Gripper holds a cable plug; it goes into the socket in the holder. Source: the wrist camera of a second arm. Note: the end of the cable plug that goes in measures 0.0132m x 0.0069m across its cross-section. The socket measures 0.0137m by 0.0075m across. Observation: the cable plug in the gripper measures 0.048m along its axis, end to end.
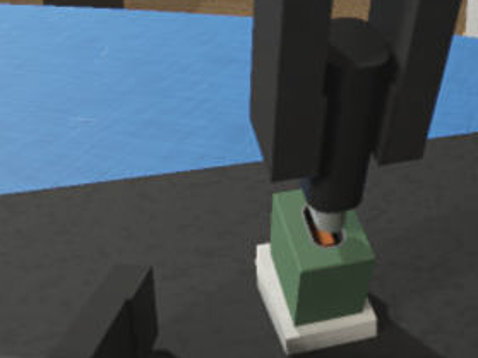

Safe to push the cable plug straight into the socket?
Yes. It's lined up and straight, so slide it straight in.
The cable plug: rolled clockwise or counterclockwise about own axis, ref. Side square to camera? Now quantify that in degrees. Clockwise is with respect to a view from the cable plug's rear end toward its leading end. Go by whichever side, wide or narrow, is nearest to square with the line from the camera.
counterclockwise, 23°
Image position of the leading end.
[325, 211]
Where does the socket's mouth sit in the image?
[323, 224]
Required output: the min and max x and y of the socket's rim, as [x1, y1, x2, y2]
[303, 202, 343, 247]
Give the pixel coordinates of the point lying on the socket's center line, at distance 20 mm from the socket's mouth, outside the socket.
[331, 165]
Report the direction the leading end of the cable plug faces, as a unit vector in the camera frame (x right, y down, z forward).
[-0.10, 0.73, 0.68]
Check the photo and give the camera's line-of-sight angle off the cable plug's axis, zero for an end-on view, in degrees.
41°
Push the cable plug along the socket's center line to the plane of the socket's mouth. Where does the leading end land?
[323, 224]
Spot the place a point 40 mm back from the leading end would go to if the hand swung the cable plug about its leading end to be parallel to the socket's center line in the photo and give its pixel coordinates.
[345, 75]
